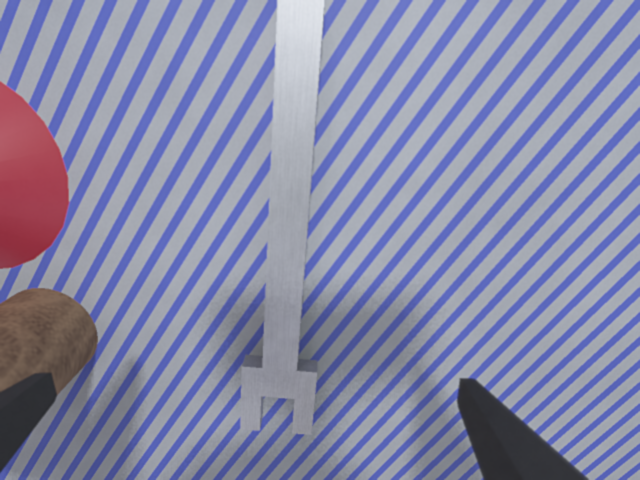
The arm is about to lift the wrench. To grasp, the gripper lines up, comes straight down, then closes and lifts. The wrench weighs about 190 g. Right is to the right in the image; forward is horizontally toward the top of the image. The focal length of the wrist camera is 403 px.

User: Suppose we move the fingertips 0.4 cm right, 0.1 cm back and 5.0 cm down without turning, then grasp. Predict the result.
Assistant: The fingers miss it, and close on air.
